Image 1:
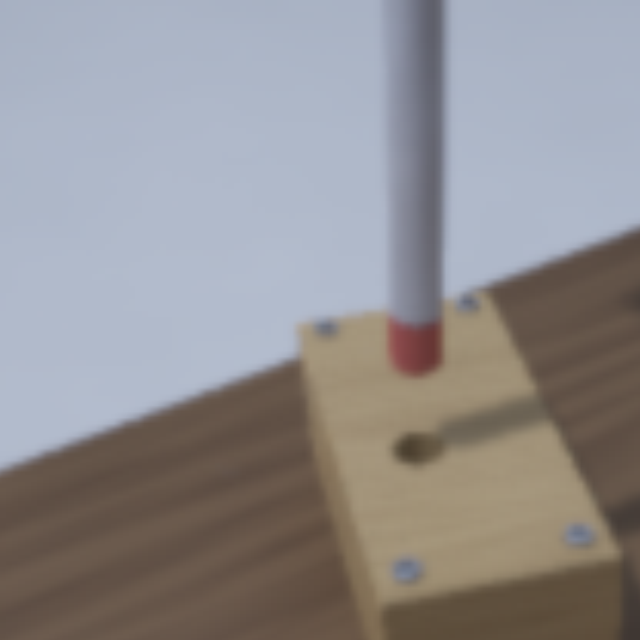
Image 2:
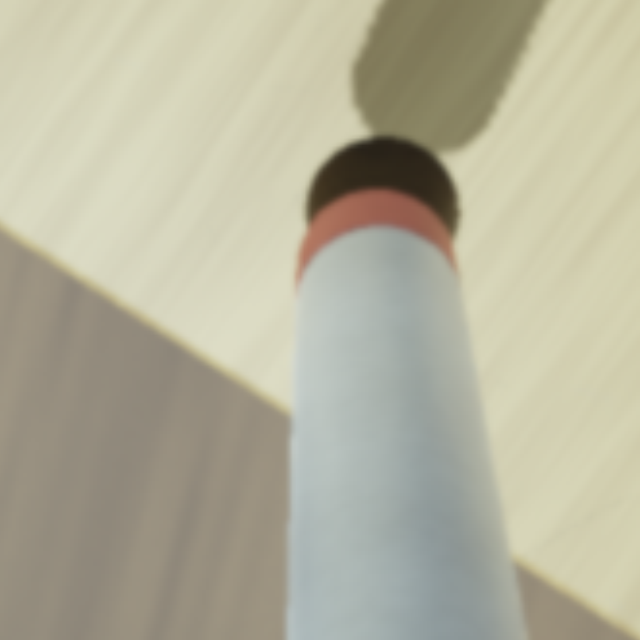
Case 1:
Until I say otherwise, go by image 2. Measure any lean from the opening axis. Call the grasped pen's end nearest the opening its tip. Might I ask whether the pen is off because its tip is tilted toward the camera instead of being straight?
No
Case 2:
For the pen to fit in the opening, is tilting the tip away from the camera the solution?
No
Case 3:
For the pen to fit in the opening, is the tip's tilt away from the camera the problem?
Yes
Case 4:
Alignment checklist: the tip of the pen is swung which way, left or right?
left
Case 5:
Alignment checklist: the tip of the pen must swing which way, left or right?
right
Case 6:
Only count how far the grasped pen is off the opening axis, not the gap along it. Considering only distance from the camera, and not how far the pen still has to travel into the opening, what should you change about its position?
Move it farther from the camera
